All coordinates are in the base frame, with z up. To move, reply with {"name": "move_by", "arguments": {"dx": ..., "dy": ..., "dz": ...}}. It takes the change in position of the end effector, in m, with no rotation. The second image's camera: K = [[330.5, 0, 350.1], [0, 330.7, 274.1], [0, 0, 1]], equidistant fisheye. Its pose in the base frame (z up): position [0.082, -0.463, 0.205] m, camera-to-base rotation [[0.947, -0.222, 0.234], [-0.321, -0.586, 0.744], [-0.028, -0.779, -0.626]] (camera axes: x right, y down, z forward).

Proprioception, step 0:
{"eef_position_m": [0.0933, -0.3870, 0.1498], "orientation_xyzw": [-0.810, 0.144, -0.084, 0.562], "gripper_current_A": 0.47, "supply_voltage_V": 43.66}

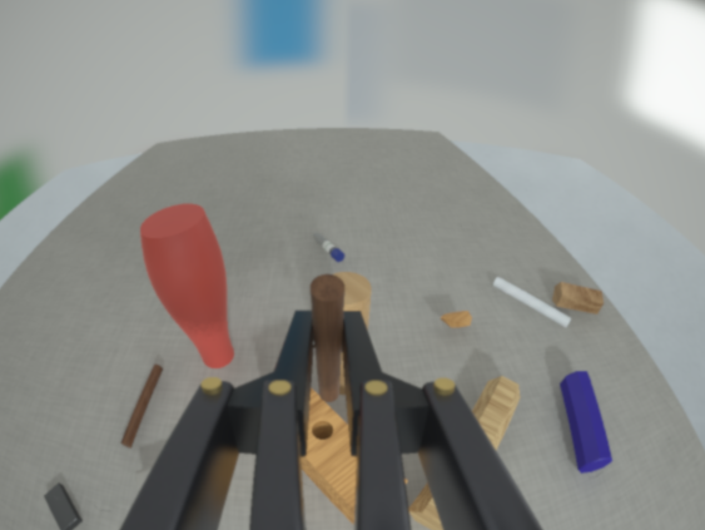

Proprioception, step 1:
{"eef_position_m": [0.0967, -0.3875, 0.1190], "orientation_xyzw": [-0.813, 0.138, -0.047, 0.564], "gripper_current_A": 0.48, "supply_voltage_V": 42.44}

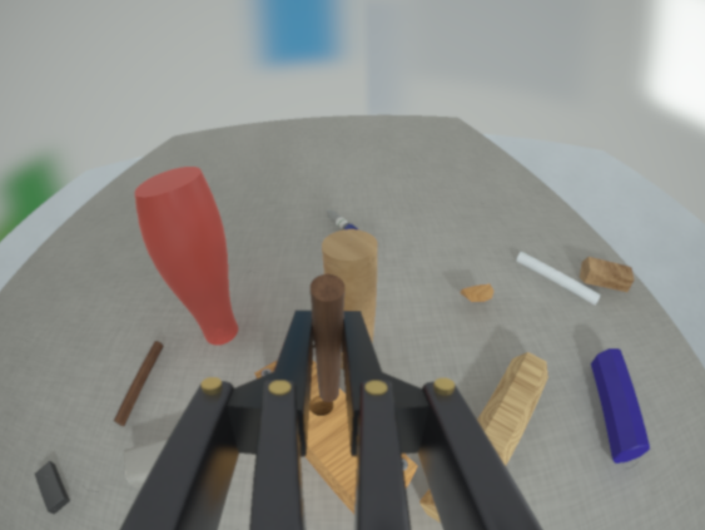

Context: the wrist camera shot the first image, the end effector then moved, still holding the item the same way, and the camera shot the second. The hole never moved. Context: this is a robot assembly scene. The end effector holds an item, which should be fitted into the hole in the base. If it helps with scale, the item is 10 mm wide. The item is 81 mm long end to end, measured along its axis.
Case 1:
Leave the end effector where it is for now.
{"name": "move_by", "arguments": {"dx": 0.0000, "dy": 0.0000, "dz": 0.0000}}
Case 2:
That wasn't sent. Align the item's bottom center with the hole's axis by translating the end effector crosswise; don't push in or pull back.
{"name": "move_by", "arguments": {"dx": -0.0048, "dy": 0.0017, "dz": 0.0000}}
